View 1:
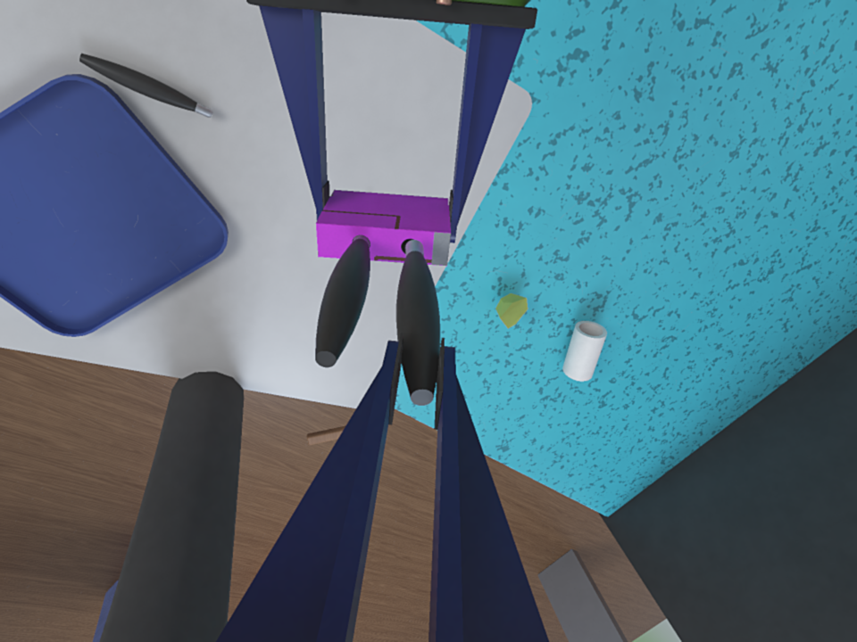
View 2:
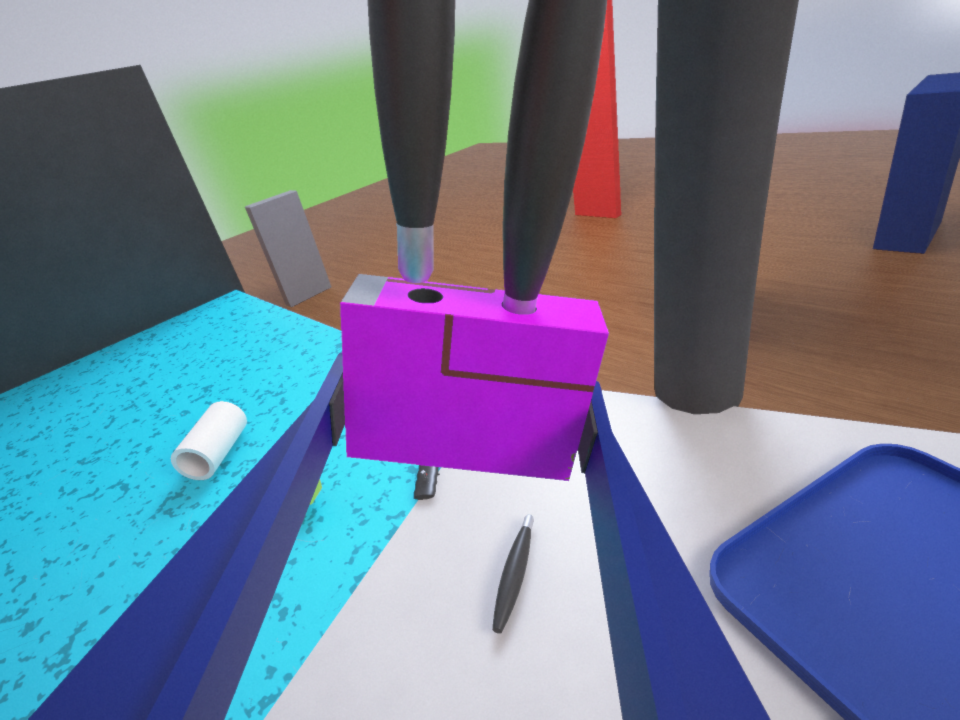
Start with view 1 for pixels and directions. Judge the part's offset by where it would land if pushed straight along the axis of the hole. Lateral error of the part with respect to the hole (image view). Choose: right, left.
Right
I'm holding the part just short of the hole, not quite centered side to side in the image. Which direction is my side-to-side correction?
Leftward.
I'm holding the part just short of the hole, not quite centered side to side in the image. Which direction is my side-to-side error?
Rightward.
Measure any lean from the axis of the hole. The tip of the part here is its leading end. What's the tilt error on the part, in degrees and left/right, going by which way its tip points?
3° left
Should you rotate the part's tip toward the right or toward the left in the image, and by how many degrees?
Toward the right, 3°
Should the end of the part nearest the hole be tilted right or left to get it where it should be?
right
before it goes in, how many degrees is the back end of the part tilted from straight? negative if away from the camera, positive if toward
-2°
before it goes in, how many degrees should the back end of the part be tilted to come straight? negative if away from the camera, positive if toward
+2°
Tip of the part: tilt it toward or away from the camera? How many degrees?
Away, 2°
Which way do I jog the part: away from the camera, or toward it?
away
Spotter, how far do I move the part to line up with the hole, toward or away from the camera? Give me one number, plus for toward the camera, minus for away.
-3.1 mm
